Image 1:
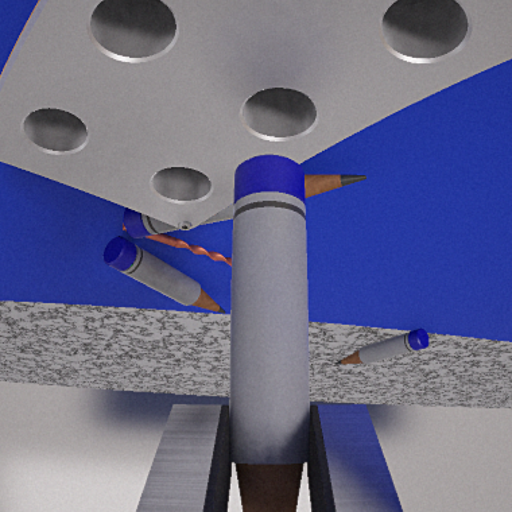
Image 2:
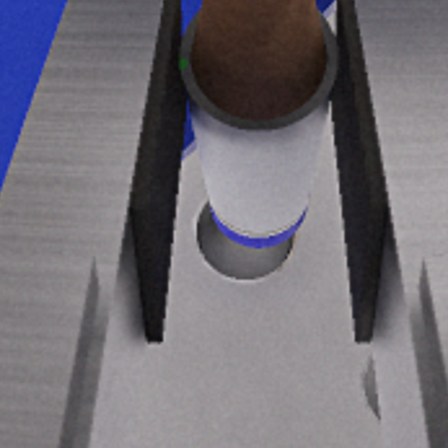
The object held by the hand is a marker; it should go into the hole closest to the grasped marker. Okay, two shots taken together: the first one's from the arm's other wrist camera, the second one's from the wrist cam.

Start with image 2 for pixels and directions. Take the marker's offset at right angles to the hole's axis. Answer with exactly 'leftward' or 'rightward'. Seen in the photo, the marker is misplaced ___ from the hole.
rightward
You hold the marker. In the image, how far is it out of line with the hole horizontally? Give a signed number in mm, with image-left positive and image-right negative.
-2.3 mm
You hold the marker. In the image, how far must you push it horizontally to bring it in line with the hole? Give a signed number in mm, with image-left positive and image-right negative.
+2.3 mm
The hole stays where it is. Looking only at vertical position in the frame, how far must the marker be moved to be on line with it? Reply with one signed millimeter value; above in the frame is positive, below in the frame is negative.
-3.3 mm
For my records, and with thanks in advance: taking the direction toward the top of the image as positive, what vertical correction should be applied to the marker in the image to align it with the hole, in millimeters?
-3.3 mm
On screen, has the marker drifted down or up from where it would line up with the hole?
Up
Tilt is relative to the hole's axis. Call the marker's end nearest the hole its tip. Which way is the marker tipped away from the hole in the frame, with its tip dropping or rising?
dropping
